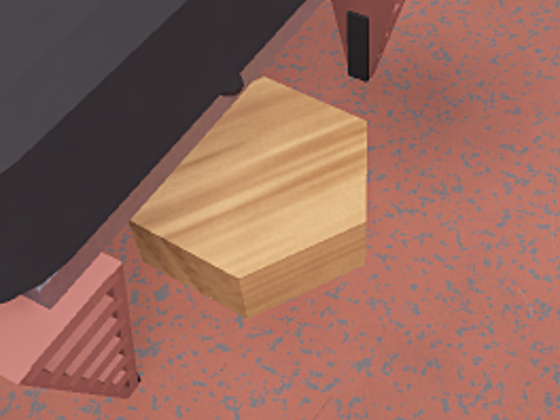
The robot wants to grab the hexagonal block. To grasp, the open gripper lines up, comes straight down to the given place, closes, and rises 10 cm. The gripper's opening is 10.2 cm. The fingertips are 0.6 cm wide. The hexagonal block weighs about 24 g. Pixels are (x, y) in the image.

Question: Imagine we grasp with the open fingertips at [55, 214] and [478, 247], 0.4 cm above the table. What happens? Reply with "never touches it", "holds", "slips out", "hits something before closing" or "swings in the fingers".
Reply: holds
